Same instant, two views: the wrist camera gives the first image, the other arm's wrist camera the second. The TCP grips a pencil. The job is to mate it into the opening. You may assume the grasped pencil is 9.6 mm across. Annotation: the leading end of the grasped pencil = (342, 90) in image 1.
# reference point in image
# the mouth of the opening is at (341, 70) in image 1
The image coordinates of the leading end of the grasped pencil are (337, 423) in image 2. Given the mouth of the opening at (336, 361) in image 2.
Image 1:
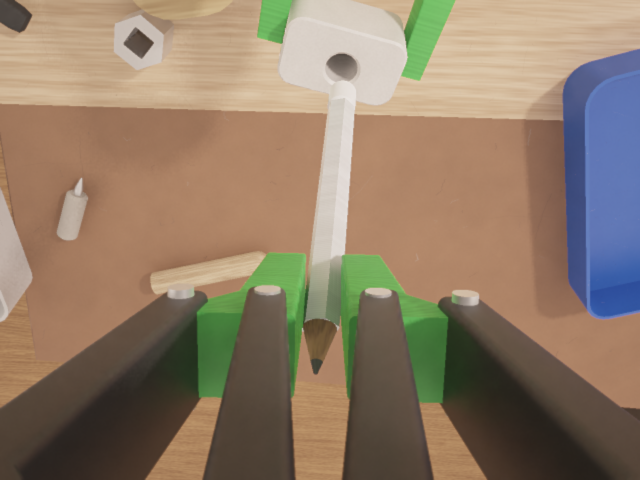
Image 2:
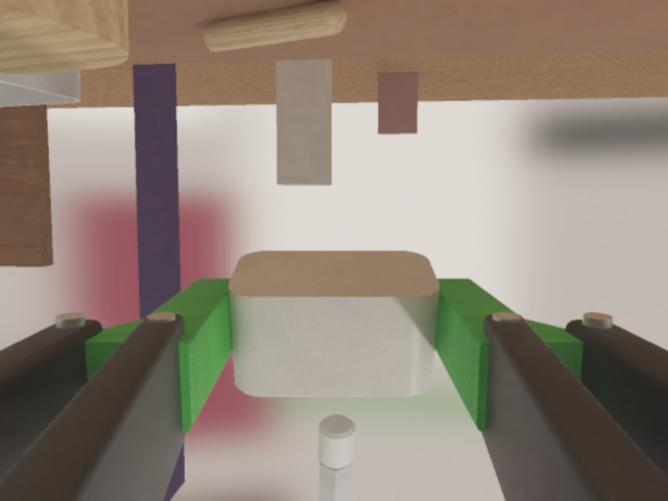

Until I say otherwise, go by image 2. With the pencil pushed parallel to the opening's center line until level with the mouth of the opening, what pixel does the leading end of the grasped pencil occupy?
(337, 365)
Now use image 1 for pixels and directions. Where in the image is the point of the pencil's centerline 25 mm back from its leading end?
(338, 133)
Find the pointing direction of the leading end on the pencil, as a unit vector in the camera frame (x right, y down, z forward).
[0.08, -0.74, 0.67]
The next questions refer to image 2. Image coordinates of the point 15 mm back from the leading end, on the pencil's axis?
(335, 468)
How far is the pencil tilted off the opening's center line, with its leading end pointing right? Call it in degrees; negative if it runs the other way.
+2.1
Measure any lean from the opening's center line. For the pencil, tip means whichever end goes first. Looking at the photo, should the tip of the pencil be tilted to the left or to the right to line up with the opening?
To the left.
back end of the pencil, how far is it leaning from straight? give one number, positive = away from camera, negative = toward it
+1.7°
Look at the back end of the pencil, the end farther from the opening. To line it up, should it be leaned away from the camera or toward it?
Toward it
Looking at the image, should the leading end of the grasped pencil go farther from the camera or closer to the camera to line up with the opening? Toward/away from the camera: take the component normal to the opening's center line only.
Farther
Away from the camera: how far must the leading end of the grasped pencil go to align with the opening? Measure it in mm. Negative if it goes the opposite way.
+1.9
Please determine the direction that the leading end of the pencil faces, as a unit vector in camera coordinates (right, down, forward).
[0.04, -0.92, -0.38]
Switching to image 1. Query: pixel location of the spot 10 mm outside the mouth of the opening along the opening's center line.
(340, 83)
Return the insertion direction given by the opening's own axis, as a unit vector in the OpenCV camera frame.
[0.04, -0.73, 0.69]
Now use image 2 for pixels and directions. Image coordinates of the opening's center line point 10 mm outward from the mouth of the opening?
(336, 394)
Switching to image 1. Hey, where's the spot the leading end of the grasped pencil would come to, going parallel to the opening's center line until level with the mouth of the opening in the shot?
(343, 65)
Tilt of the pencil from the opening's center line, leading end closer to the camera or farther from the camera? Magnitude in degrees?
1.1 deg closer
